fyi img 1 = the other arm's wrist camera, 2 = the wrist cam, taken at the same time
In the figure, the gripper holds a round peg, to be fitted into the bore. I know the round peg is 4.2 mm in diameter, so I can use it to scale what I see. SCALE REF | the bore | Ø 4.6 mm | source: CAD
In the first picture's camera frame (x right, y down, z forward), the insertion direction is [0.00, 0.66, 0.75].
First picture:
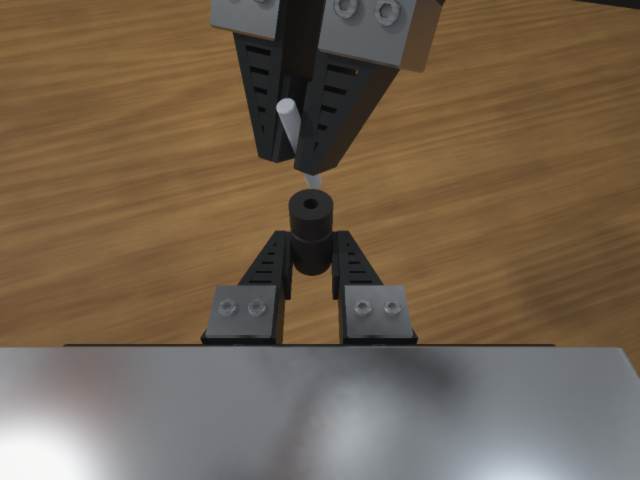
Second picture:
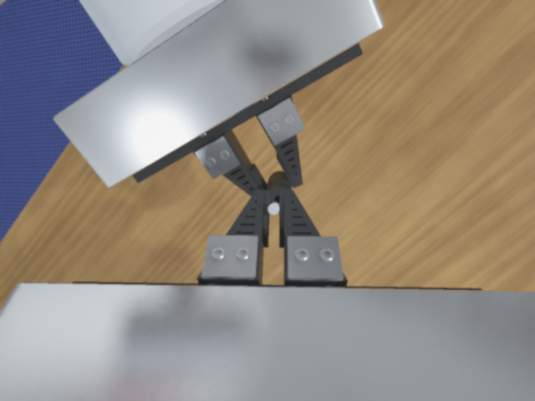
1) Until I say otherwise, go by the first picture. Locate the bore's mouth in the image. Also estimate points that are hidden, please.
(310, 203)

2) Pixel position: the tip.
(314, 182)

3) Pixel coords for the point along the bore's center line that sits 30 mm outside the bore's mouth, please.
(308, 115)

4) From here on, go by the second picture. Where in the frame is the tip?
(275, 206)

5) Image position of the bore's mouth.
(278, 200)

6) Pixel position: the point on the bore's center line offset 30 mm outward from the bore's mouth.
(276, 226)

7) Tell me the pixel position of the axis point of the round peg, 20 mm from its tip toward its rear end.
(274, 208)

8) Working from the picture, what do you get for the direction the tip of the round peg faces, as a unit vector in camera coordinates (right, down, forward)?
[0.04, -0.01, 1.00]

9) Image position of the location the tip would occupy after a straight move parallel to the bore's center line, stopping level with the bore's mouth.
(275, 200)

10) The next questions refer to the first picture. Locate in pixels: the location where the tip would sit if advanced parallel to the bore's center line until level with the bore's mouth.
(315, 205)

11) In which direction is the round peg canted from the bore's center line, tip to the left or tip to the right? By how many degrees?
11.0 degrees right

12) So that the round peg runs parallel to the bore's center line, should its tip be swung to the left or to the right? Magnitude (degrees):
11.0 degrees left

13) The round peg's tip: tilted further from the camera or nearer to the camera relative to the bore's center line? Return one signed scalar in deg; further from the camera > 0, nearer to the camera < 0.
17.7

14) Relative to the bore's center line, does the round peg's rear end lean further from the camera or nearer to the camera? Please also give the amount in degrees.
17.7 degrees nearer

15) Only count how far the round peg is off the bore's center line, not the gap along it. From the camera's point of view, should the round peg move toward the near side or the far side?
Toward the far side.

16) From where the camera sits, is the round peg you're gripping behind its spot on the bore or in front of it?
In front

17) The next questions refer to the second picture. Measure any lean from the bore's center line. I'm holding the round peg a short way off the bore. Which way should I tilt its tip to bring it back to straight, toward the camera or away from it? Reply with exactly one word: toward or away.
toward
